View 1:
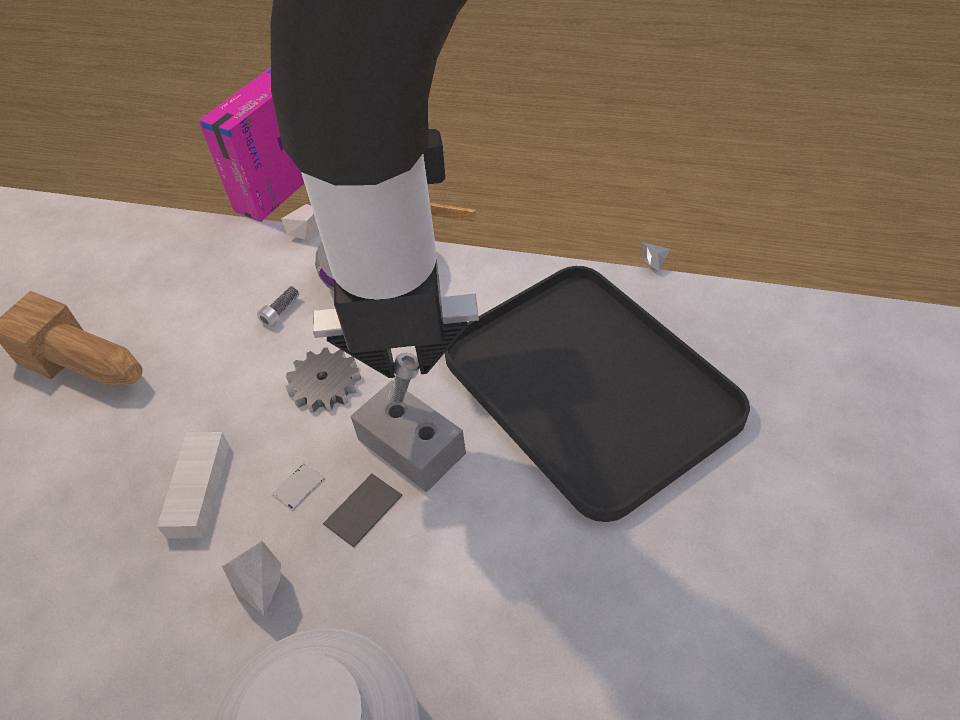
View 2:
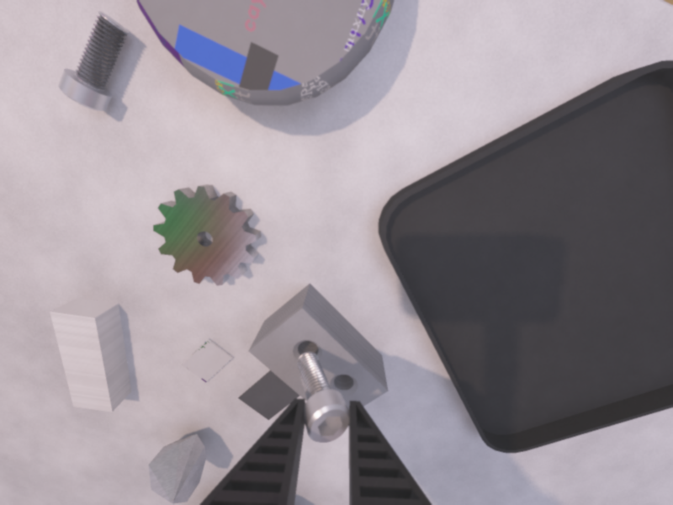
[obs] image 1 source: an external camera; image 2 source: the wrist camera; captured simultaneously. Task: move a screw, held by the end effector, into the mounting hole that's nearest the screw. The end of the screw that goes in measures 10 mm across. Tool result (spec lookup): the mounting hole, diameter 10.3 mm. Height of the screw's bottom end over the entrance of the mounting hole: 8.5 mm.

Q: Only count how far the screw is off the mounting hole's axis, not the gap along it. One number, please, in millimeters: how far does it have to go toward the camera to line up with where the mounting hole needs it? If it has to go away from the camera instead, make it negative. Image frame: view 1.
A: +2.2 mm
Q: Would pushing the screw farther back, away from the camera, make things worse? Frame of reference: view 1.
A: Yes
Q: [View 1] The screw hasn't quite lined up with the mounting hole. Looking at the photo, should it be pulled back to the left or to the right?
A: It should be pulled back to the left.
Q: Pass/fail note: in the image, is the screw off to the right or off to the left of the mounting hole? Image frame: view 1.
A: Off to the right
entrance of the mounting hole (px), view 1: (396, 409)
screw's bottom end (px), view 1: (395, 398)
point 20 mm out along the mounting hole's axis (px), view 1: (391, 390)
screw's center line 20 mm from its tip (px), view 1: (403, 377)
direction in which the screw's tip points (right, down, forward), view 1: [-0.29, 0.68, 0.68]
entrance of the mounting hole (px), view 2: (307, 352)
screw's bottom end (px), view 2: (307, 360)
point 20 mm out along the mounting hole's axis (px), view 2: (300, 385)
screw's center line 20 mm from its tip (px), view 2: (318, 393)
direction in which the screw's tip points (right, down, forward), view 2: [-0.32, -0.26, 0.91]
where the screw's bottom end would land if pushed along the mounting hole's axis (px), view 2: (310, 348)
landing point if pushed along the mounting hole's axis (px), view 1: (397, 406)
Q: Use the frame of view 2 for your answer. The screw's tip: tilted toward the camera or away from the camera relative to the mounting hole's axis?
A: away
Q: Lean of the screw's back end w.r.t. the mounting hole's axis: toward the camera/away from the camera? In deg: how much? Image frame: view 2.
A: toward, 7 degrees
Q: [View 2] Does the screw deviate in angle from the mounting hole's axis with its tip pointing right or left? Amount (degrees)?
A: left, 20 degrees
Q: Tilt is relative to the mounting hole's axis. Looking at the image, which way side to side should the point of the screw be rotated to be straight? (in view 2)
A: Right
